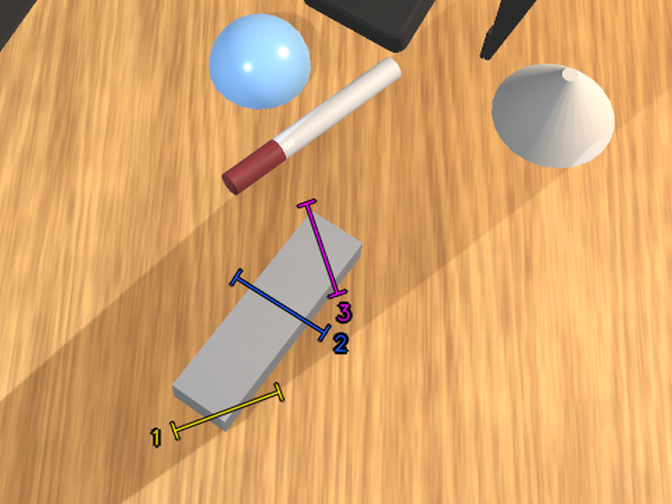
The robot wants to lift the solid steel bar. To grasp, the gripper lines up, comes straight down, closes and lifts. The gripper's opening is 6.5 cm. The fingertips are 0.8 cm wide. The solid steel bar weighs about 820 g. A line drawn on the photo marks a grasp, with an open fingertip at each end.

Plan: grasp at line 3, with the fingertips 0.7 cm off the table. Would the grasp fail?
Yes.
